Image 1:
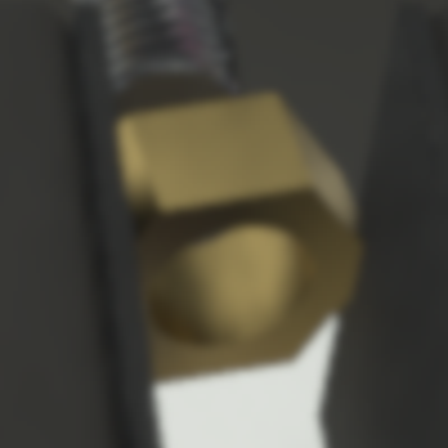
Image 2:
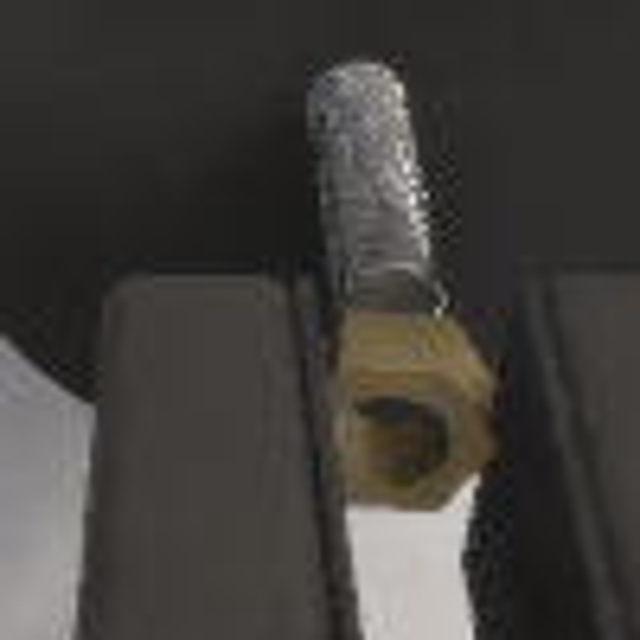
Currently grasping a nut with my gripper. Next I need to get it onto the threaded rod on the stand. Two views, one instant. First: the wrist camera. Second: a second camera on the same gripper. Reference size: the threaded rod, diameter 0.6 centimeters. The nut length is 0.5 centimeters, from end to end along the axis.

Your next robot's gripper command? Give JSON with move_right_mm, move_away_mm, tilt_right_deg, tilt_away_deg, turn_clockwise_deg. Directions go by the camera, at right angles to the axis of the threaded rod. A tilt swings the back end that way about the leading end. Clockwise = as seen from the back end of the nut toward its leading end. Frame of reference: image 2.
{"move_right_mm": 0.5, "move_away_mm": -0.9, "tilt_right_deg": 8, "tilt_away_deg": 4, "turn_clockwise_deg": 0}
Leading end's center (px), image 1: (193, 191)
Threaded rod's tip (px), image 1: (169, 122)
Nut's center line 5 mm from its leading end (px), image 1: (229, 286)
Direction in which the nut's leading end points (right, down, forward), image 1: [-0.16, -0.73, 0.67]
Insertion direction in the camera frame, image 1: [0.00, -0.71, 0.70]
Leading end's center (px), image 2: (394, 380)
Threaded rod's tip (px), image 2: (391, 307)
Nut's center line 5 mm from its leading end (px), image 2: (390, 440)
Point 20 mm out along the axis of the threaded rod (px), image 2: (438, 572)
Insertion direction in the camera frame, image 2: [0.00, -0.71, 0.70]
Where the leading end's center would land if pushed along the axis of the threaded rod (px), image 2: (383, 320)
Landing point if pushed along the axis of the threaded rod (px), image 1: (179, 104)
